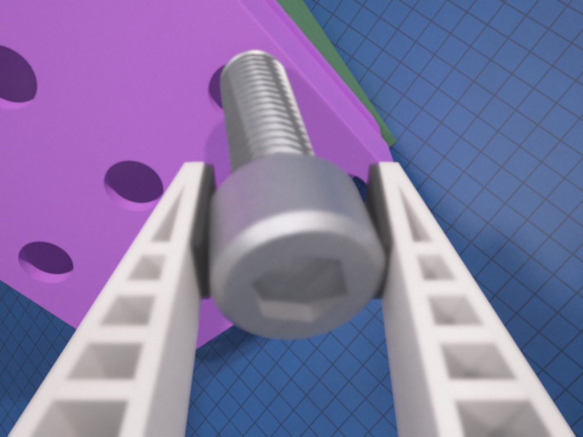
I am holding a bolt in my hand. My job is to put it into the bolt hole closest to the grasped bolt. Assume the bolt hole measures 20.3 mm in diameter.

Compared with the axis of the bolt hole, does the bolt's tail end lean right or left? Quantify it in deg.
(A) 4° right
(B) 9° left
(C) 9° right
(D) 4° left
C
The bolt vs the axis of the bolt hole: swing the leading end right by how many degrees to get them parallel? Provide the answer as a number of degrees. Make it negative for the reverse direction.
9
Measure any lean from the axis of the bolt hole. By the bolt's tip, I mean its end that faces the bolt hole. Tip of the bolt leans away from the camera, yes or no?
No
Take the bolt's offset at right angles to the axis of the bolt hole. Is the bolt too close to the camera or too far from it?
Too close
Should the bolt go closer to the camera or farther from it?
Farther
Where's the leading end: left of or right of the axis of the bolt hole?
right
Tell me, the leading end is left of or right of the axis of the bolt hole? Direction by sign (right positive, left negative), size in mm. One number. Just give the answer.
3
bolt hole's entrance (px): [240, 93]
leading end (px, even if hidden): [253, 81]
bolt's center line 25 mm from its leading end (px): [263, 123]
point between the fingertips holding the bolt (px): [291, 192]
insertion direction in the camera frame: [-0.01, -0.56, 0.83]
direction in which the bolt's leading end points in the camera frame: [-0.15, -0.62, 0.77]
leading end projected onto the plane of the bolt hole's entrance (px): [254, 72]
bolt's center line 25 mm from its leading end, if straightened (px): [248, 116]
